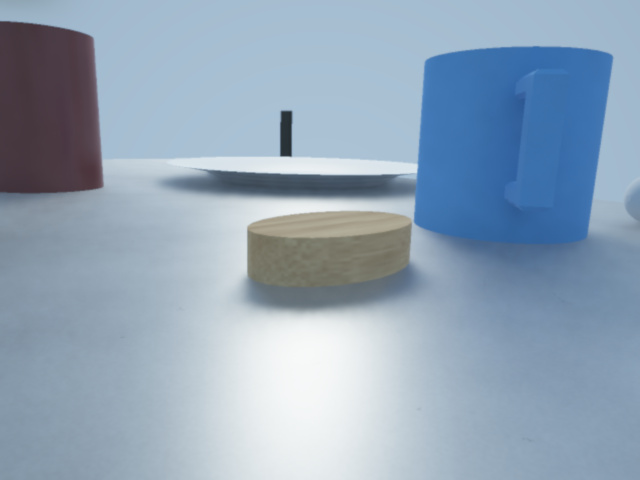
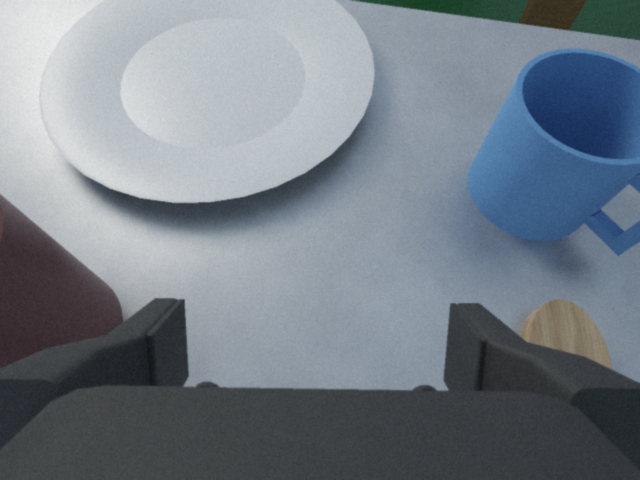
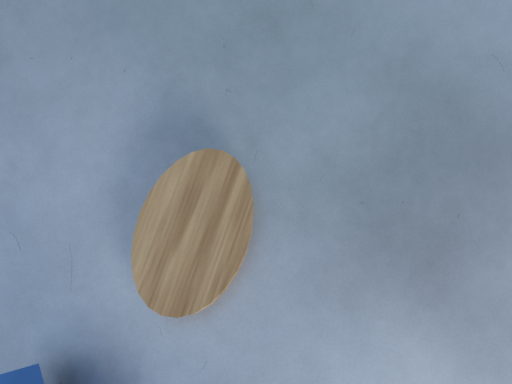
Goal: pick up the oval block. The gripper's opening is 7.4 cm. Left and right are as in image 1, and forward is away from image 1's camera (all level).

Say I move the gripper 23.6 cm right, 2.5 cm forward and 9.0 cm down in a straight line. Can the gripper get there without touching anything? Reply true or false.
false
